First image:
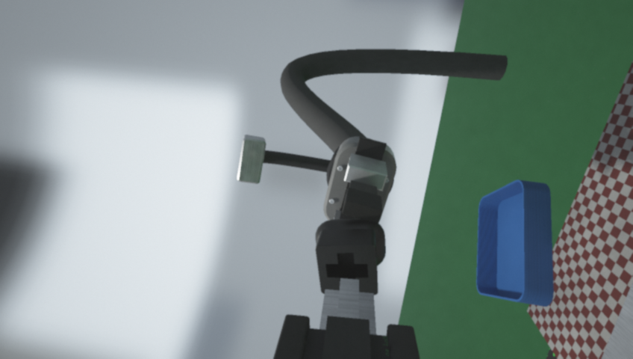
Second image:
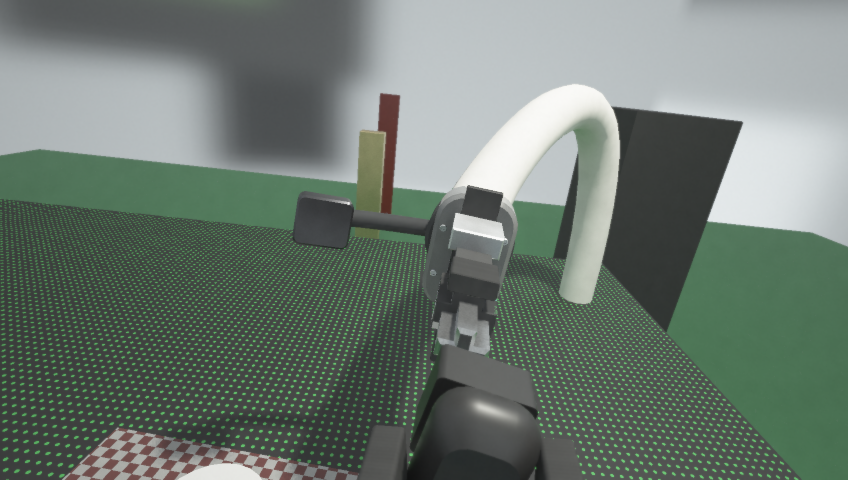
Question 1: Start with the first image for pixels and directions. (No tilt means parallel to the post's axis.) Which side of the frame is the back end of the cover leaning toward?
Right
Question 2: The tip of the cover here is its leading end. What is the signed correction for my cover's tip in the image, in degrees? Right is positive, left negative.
2°
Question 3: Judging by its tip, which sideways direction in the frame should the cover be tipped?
Right
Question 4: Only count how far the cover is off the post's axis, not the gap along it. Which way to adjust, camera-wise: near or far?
Near.
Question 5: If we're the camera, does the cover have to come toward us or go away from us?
toward us
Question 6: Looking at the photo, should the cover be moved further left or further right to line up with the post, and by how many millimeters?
Further right, 2 mm
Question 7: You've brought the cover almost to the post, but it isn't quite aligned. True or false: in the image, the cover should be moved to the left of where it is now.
False
